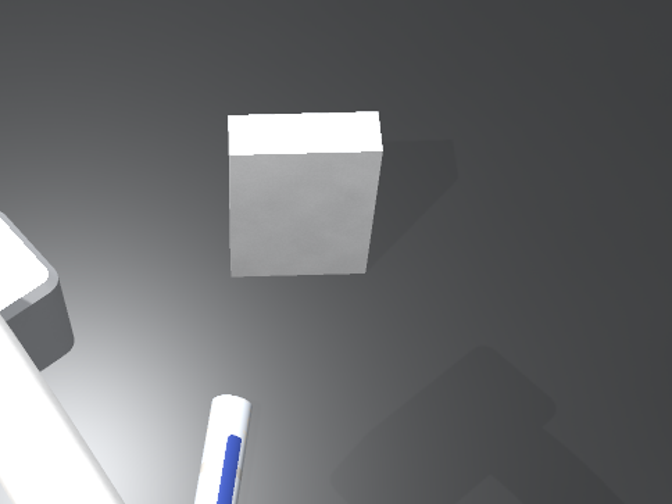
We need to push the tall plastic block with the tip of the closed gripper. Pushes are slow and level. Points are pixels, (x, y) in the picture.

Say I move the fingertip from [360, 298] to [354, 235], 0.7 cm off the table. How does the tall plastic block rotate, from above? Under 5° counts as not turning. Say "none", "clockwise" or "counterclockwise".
counterclockwise

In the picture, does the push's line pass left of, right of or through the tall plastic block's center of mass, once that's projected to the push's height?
Right of it

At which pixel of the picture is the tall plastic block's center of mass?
[300, 198]

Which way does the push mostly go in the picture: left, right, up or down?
up
